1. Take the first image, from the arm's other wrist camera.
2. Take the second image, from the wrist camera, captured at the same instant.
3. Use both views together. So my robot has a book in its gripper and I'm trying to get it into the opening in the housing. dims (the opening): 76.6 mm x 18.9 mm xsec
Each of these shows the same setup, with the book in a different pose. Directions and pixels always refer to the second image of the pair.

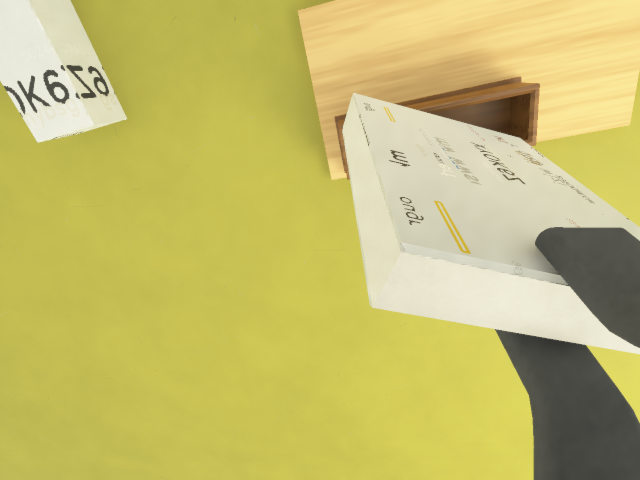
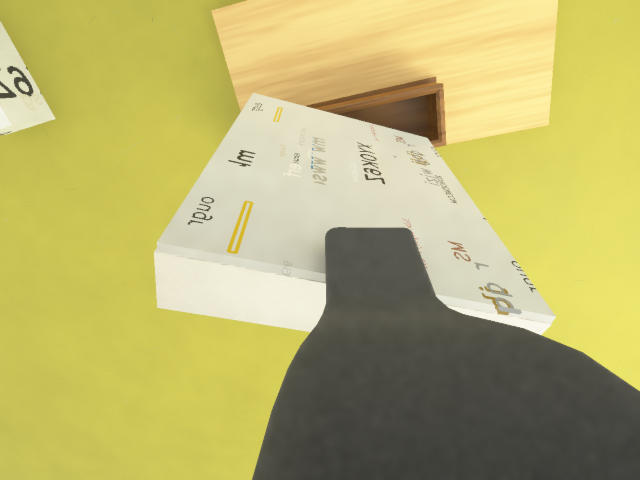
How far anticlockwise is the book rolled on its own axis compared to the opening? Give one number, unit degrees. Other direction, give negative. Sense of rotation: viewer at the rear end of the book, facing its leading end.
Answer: -26.5
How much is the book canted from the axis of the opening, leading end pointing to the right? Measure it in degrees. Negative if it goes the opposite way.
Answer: -4.6
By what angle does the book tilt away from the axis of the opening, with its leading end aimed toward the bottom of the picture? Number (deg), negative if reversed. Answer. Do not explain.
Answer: -10.7
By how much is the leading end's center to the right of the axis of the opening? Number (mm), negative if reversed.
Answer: -3.7
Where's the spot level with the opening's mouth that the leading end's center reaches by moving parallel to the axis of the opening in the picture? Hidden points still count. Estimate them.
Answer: (338, 131)
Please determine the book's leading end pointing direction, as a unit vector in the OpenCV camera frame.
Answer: [0.00, -0.60, 0.80]
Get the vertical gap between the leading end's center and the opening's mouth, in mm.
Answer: 5.6

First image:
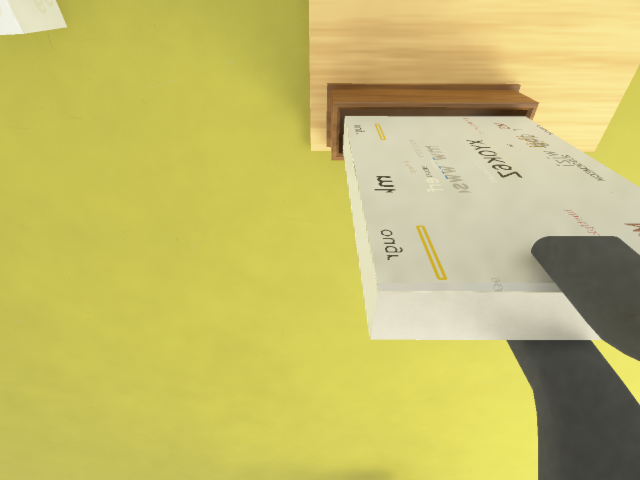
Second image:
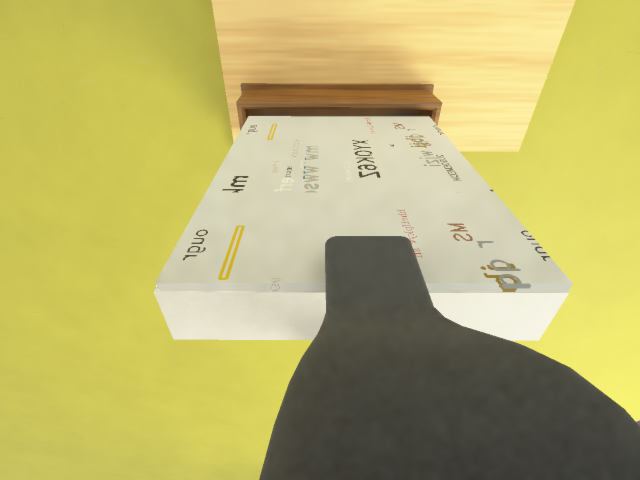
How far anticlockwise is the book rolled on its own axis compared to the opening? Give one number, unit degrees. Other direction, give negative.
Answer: 0.0
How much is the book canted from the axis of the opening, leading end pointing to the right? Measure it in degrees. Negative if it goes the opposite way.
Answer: 0.0
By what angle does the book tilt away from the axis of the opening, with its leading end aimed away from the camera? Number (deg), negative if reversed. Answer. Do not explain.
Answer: 0.0
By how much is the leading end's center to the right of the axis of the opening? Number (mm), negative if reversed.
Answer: 0.0
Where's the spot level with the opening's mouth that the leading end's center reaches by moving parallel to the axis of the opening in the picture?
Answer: (338, 133)
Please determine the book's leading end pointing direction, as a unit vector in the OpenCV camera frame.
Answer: [0.00, -0.60, 0.80]
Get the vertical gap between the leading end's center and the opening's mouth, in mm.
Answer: 0.7

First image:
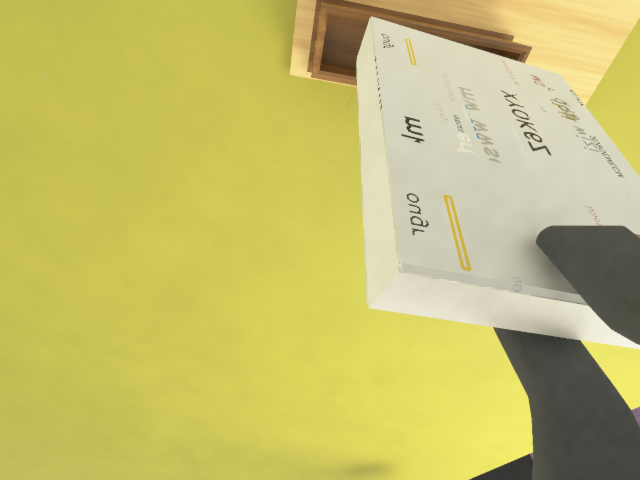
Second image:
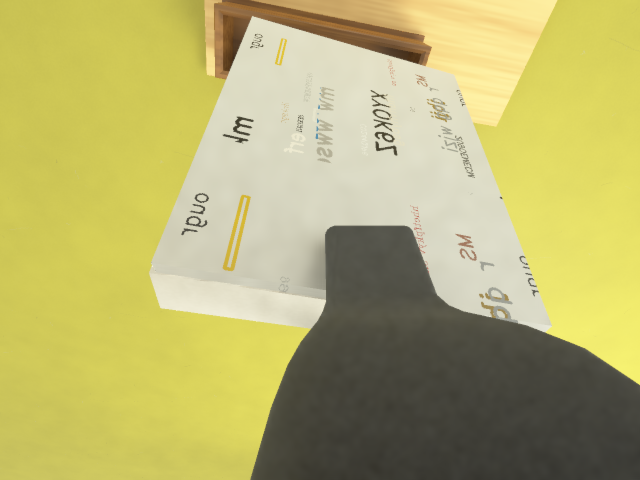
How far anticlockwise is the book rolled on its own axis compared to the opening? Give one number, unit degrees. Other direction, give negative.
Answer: -4.7
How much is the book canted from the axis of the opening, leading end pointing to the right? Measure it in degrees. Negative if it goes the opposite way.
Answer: 2.5
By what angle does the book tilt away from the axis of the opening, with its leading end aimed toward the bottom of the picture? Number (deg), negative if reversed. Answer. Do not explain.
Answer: -16.3
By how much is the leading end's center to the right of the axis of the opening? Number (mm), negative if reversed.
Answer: 11.2
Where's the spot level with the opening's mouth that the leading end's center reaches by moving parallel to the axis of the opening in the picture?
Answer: (349, 61)
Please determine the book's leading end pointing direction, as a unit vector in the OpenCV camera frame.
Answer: [0.04, -0.80, 0.60]
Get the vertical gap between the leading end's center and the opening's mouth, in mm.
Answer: 11.8
